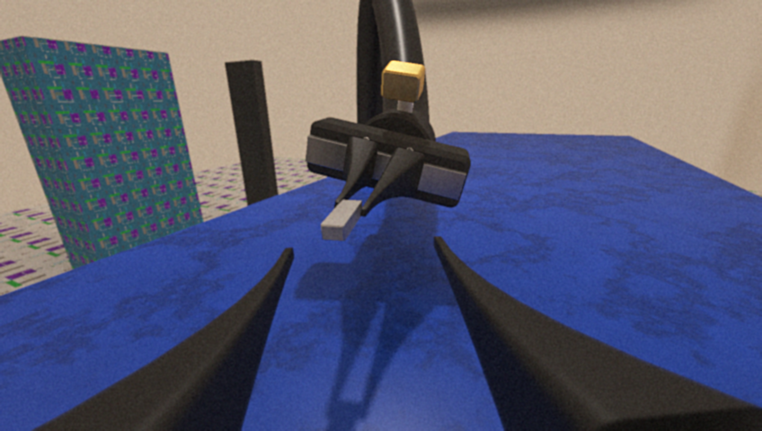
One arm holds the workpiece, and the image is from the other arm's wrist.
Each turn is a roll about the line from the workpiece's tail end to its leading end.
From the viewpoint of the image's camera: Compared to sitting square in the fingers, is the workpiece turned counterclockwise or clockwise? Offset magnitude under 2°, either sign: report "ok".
counterclockwise
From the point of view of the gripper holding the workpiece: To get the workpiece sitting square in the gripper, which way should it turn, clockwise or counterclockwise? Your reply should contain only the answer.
counterclockwise
